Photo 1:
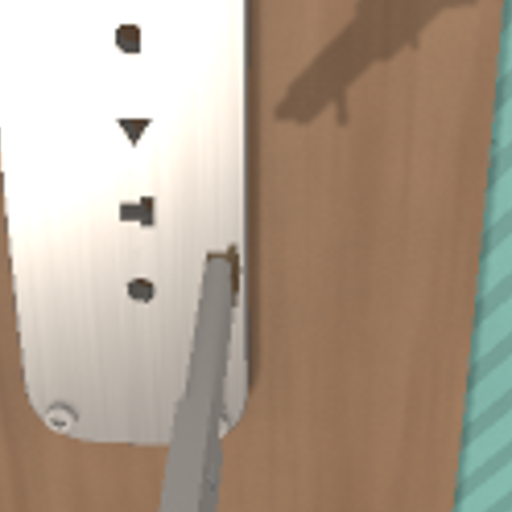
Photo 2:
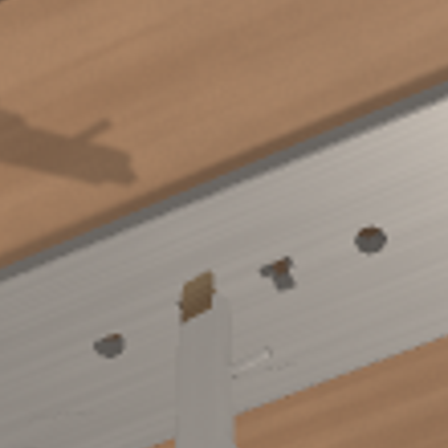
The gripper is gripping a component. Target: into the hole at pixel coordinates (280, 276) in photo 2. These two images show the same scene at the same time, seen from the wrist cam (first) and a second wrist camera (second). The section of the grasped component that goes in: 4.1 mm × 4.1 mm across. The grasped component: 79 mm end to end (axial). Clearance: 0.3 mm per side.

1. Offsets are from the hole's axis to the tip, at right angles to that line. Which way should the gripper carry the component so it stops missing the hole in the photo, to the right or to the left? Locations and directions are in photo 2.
It should carry it to the right.

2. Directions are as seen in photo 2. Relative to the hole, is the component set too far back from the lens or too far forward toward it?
Too far forward toward the lens, 10.8 mm.
